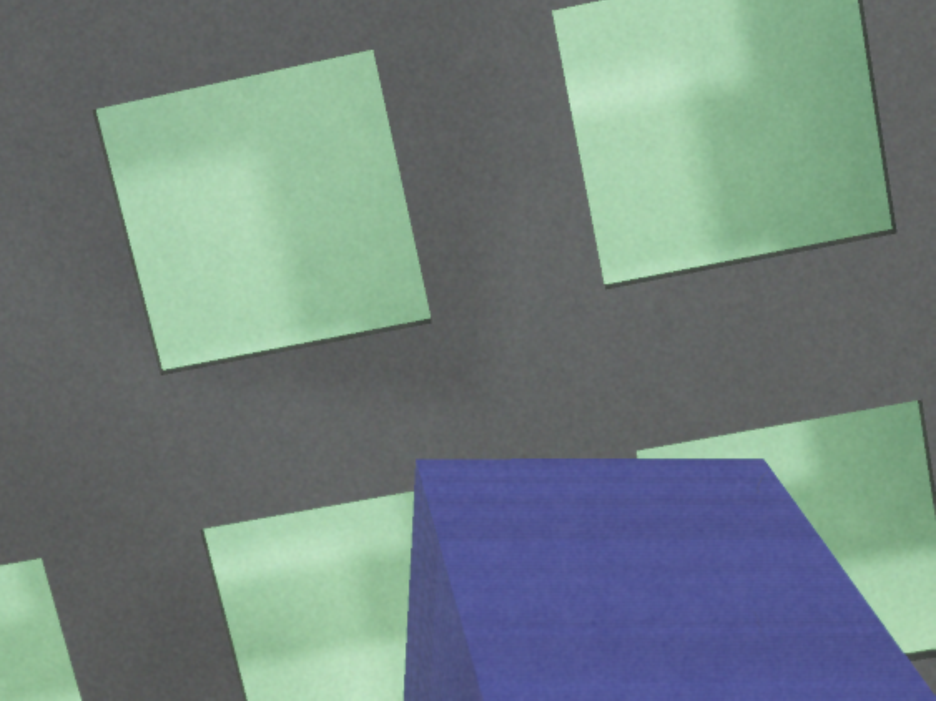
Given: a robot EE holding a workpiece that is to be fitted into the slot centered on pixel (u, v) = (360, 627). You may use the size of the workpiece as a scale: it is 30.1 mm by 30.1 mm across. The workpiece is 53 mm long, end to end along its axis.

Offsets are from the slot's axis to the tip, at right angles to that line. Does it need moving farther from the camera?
Yes.
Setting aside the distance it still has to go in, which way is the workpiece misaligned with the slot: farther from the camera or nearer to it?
Nearer
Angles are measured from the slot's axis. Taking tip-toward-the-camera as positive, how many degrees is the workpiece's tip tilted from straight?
5 degrees
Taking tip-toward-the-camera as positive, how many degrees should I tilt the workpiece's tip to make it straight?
-5 degrees
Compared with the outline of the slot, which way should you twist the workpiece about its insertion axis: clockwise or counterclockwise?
Twist it counterclockwise.
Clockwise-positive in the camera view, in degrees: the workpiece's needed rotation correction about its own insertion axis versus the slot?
-14°
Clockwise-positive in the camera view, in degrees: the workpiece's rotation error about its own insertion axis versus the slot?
14°
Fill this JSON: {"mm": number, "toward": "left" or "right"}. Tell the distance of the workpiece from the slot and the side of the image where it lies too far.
{"mm": 21.7, "toward": "right"}
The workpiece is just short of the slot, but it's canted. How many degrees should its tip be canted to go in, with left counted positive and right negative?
-7°
